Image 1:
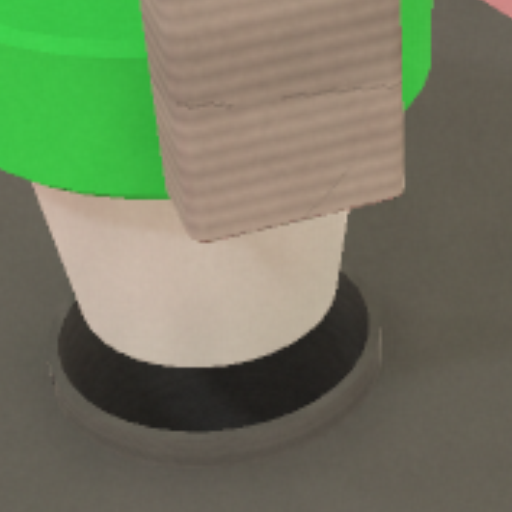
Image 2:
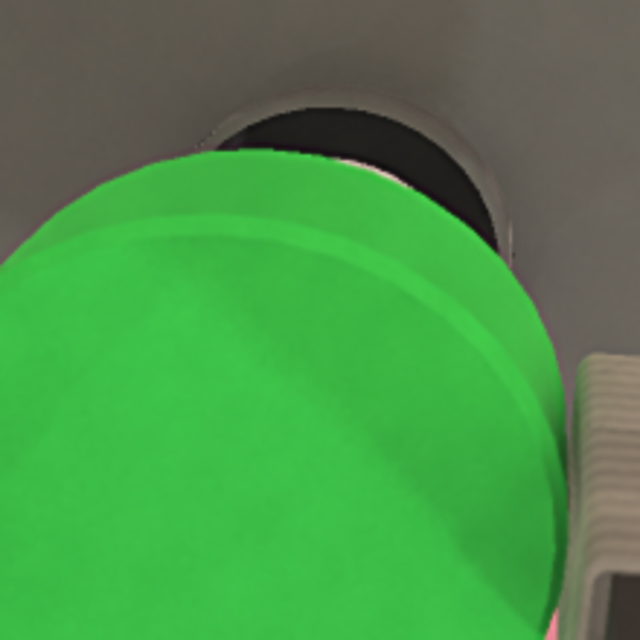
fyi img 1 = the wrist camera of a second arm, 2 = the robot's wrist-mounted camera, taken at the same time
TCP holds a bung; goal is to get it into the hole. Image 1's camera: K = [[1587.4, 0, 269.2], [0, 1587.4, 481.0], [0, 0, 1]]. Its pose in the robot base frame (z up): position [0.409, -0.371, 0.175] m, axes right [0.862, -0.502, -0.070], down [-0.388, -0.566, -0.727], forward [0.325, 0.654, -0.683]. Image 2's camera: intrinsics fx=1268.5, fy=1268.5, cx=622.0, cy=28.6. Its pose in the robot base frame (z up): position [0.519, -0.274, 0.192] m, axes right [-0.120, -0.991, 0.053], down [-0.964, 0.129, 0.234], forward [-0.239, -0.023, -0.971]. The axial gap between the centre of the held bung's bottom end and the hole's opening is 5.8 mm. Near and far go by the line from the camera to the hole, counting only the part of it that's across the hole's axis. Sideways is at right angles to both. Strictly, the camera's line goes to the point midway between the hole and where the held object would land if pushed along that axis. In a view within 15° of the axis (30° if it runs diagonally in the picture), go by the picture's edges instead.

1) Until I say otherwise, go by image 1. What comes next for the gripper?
It's lined up and straight, so push it straight in.
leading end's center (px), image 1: [208, 286]
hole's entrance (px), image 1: [213, 328]
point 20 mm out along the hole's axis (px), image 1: [194, 171]
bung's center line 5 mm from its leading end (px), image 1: [204, 247]
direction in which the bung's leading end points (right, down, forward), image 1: [0.06, 0.73, 0.68]
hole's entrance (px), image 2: [333, 265]
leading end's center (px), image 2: [324, 289]
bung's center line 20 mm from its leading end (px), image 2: [283, 391]
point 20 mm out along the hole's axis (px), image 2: [295, 359]
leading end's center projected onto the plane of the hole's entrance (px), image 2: [334, 265]
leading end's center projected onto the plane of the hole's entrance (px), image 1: [213, 328]
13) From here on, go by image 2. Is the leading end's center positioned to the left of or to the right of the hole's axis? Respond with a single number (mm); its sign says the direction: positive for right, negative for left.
0
